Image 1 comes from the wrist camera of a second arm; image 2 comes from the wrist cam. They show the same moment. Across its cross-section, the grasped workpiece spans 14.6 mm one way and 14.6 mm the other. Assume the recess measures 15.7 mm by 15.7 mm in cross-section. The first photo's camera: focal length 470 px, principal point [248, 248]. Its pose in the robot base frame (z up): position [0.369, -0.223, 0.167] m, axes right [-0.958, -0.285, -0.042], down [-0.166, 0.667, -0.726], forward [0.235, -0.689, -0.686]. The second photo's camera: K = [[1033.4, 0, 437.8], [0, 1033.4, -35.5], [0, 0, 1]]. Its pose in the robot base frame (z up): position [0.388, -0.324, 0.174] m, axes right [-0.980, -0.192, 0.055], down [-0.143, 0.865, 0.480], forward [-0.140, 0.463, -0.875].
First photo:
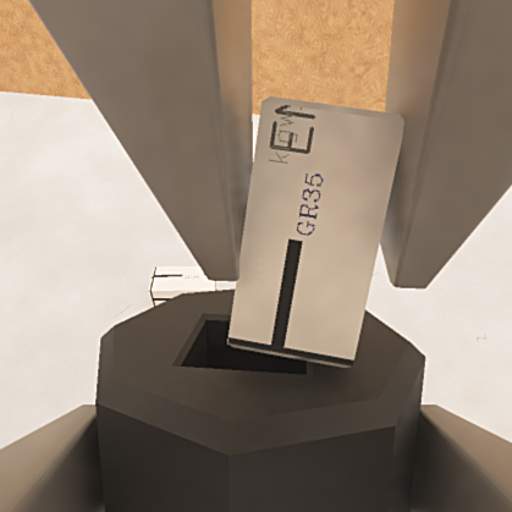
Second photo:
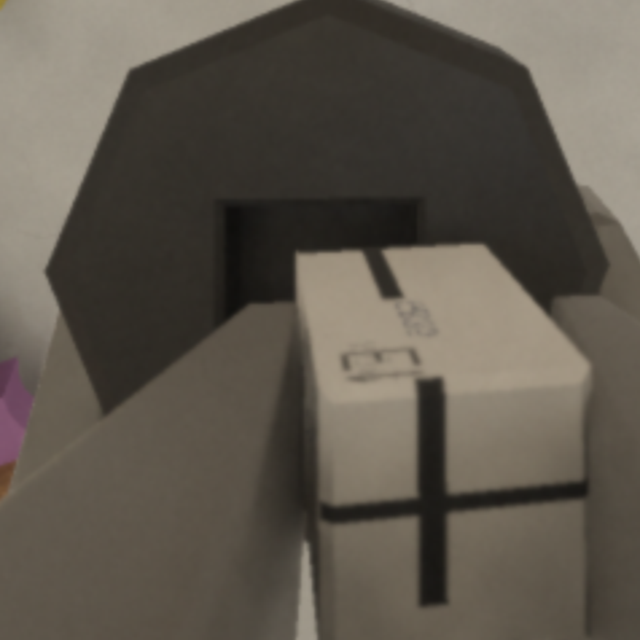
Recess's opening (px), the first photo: [249, 339]
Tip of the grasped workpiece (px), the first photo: [290, 334]
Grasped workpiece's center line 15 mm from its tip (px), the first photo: [310, 222]
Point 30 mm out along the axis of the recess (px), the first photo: [250, 113]
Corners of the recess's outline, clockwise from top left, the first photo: [206, 315], [307, 320], [306, 371], [178, 363]
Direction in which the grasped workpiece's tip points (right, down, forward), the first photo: [-0.14, 0.96, 0.25]
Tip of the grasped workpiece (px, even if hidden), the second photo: [389, 337]
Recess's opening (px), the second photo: [320, 304]
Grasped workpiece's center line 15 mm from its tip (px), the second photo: [419, 414]
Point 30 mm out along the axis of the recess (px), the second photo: [277, 487]
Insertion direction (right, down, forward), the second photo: [-0.04, 0.01, 1.00]
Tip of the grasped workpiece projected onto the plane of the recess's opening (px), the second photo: [389, 328]
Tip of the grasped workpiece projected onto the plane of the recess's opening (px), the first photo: [290, 348]
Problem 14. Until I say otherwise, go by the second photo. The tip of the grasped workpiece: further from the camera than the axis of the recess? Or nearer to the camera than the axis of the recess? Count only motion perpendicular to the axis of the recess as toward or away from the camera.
Further
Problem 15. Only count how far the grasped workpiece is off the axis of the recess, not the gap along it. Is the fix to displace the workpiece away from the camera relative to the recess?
No
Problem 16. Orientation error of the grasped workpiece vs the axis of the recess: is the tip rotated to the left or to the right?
Left
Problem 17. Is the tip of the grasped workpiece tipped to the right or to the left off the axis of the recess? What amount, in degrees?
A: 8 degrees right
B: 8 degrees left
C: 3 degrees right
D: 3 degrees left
B
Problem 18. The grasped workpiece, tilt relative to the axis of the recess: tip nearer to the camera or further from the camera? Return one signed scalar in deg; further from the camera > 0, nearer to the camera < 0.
+1
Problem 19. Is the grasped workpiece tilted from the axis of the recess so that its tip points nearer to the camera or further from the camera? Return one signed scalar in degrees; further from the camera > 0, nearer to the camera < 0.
+1
